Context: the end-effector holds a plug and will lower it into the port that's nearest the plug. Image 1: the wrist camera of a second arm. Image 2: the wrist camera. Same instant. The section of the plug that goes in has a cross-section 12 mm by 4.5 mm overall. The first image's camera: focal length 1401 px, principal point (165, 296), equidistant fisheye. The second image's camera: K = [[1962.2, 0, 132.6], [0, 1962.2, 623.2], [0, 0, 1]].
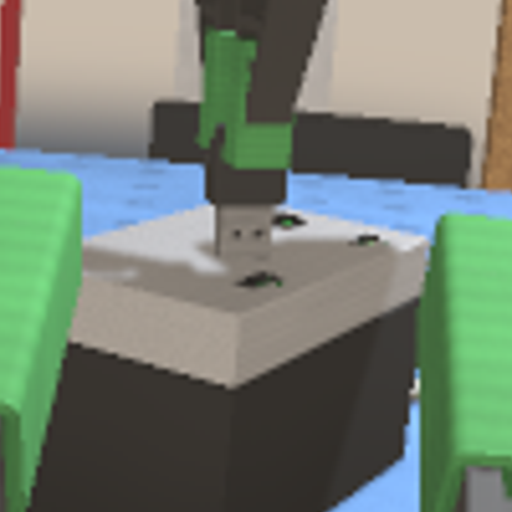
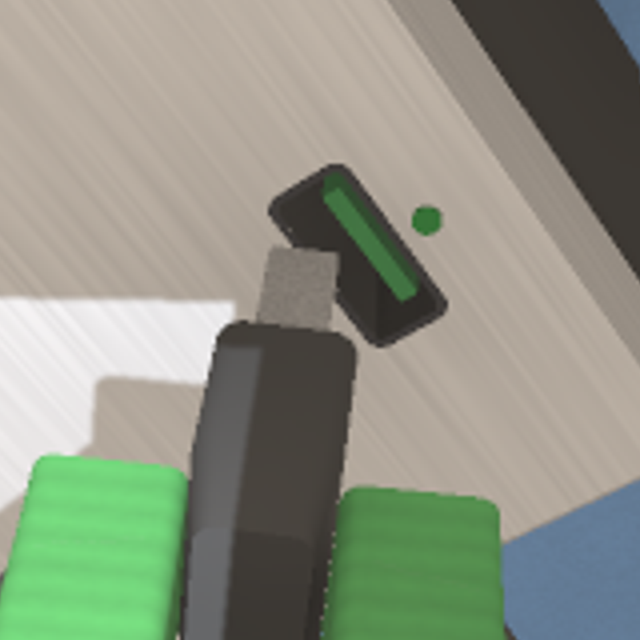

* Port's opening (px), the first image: (258, 280)
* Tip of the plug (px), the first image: (242, 256)
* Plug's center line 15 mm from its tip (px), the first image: (245, 190)
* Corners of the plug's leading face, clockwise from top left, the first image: (214, 255), (264, 253), (271, 257), (220, 259)
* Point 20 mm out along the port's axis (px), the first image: (266, 192)
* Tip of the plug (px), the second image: (296, 324)
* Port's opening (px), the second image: (359, 258)
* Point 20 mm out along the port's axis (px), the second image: (349, 432)
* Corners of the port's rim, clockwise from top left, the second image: (274, 207), (338, 169), (441, 307), (378, 342)
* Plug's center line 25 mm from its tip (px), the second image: (254, 571)
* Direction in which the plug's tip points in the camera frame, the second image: [0.16, -0.67, 0.72]
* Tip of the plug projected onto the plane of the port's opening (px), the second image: (299, 288)
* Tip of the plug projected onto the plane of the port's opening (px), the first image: (240, 275)
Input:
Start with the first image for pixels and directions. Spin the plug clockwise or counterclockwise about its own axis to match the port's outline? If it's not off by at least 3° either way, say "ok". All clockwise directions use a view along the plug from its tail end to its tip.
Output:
Counterclockwise
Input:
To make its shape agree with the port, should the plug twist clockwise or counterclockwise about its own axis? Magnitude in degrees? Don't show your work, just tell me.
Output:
Counterclockwise, 40°
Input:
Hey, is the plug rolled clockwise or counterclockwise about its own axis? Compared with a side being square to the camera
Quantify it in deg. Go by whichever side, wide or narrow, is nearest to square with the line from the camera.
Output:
Hard to tell from this view: somewhere between 13° counterclockwise and 57° counterclockwise. A closer look or another angle would help.
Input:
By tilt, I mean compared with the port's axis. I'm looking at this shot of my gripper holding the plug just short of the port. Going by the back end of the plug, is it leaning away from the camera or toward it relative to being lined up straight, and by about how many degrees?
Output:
Away from the camera, 2°
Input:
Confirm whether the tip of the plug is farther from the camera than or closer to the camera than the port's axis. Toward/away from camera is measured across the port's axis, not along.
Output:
Farther
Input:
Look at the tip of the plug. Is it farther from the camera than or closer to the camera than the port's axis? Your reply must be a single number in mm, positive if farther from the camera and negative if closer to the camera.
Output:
2
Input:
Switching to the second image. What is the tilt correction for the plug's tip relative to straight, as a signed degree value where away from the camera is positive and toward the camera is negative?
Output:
+2°
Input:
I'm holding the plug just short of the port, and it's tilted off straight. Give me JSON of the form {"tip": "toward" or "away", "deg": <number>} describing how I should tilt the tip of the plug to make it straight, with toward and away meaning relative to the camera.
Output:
{"tip": "away", "deg": 2}
